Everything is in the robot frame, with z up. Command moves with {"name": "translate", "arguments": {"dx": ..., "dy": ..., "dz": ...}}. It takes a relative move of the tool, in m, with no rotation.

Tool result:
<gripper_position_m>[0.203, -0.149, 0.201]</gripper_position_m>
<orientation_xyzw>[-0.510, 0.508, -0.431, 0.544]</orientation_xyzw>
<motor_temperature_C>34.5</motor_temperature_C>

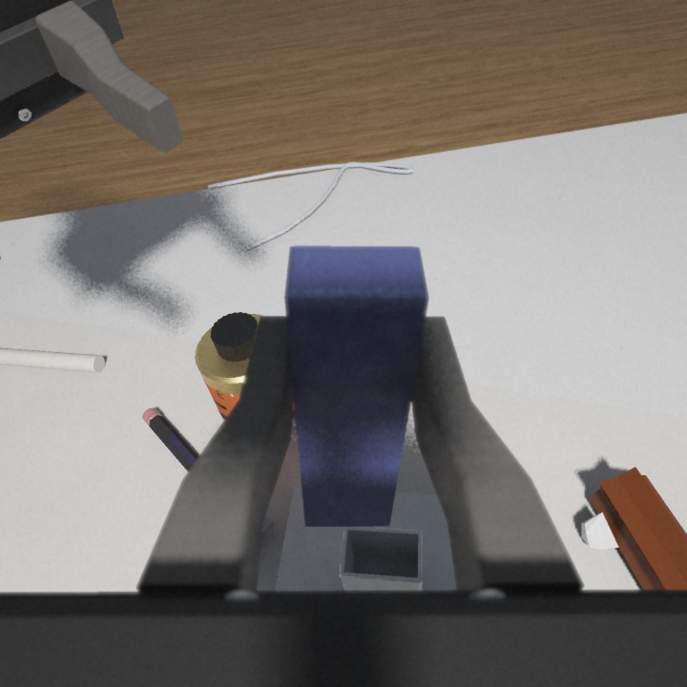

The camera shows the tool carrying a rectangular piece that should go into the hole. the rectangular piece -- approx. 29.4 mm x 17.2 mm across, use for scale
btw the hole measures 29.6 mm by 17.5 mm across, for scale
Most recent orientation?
[-0.510, 0.508, -0.431, 0.544]
